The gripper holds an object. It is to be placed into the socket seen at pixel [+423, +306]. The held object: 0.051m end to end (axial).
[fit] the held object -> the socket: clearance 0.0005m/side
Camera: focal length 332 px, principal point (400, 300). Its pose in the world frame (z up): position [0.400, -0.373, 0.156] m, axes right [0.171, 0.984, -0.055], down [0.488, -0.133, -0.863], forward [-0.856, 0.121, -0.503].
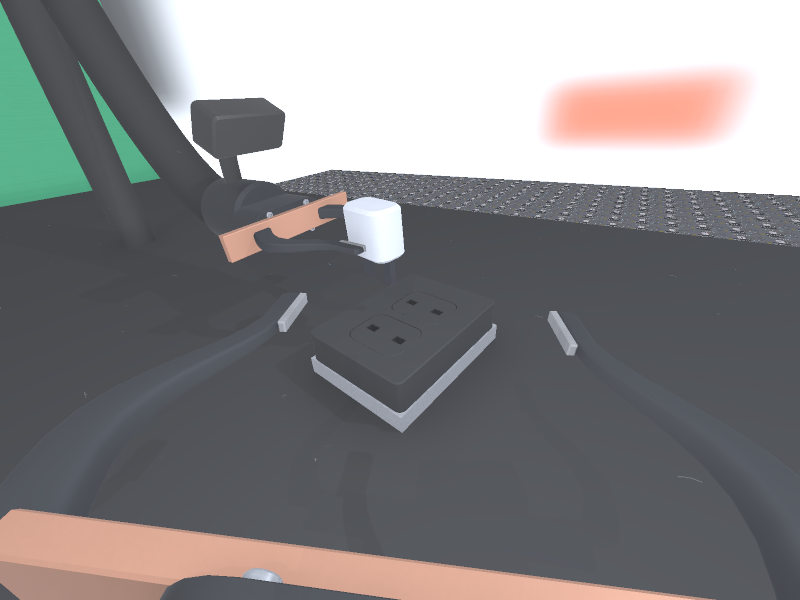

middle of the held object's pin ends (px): (380, 278)
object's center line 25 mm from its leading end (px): (375, 243)
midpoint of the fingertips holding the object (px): (379, 240)
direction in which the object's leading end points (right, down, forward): [0.09, 0.84, 0.53]
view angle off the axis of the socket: 58.5°
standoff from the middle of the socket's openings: 22 mm
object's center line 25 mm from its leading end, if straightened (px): (377, 243)
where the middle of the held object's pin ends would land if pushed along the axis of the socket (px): (383, 305)

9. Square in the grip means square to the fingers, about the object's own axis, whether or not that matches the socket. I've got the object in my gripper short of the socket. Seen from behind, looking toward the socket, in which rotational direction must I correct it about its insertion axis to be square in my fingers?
Counter-clockwise

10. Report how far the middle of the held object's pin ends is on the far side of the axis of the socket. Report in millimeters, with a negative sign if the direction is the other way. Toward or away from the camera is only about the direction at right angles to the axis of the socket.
5

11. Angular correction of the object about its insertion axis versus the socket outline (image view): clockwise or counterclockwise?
counterclockwise

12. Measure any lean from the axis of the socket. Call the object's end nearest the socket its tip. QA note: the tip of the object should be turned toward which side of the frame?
Left

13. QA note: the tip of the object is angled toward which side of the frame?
Right

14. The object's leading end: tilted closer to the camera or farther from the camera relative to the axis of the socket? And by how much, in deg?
1.8° farther

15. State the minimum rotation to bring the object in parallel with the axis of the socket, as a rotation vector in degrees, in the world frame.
[-2, -2, 0]

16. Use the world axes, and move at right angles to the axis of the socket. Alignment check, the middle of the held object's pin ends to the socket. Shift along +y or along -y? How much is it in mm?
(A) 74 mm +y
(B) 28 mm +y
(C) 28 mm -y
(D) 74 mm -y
B

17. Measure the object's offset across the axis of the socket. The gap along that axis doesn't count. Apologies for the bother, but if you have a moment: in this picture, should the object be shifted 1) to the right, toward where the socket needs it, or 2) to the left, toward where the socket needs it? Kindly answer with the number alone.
1

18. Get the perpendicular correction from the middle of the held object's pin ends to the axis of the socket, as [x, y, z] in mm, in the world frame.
[9.2, 27.7, 0.0]
